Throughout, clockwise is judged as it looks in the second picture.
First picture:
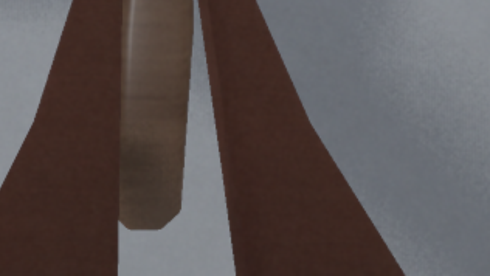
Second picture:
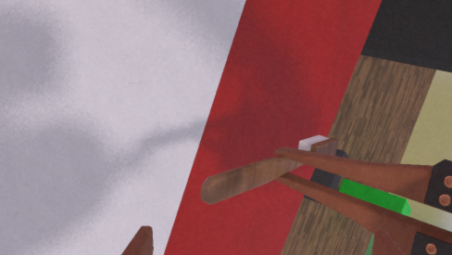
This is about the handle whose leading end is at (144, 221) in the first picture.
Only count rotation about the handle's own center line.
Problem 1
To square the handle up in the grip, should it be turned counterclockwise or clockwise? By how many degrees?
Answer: 2° counterclockwise
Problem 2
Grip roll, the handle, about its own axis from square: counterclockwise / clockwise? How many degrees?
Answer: 2° clockwise
